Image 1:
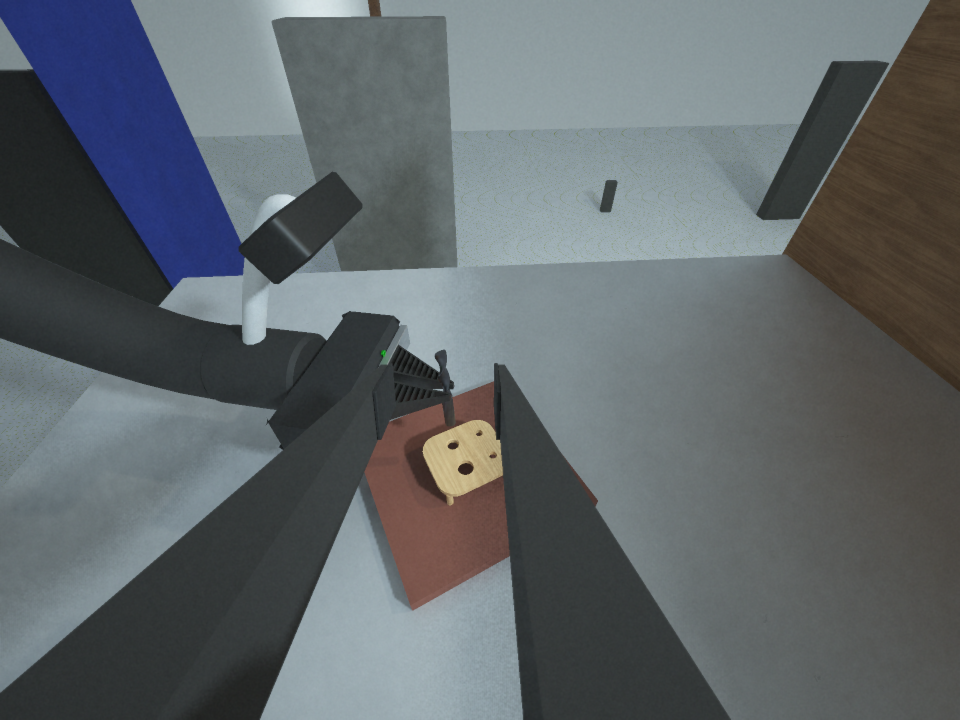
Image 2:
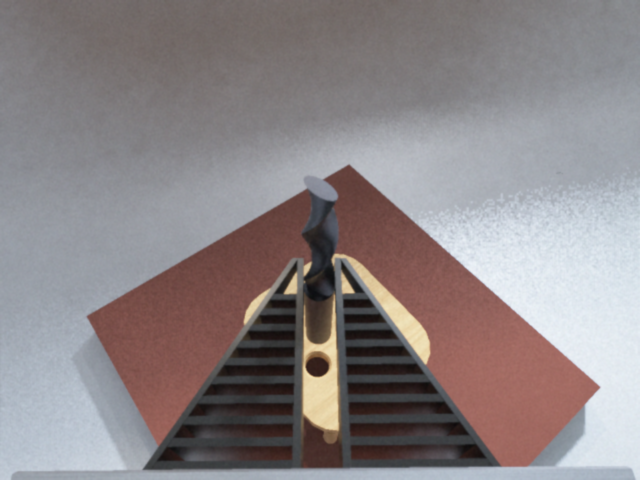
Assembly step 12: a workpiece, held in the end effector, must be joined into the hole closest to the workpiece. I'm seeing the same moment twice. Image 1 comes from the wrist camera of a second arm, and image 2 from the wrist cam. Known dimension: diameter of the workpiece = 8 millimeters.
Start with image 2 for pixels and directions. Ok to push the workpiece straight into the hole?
Not yet. Tilt the workpiece's top 2.5° away from the viewer, pivoting on its lower end. Then push it straight in.
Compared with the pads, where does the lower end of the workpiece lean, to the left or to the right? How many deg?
0.4° left
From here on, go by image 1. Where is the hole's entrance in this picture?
(452, 444)
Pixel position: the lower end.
(450, 423)
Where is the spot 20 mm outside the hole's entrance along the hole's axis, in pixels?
(451, 429)
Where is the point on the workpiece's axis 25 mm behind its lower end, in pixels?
(447, 401)
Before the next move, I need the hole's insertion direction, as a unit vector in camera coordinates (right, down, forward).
[0.00, 0.72, 0.69]
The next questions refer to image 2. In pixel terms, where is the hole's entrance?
(317, 364)
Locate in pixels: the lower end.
(318, 333)
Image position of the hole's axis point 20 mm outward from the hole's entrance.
(318, 342)
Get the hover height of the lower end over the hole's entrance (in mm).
27
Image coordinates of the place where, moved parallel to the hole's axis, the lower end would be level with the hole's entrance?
(317, 365)
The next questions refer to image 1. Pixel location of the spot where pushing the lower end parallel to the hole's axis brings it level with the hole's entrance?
(452, 444)
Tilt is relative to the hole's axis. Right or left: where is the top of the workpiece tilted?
left
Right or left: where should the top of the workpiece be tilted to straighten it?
right
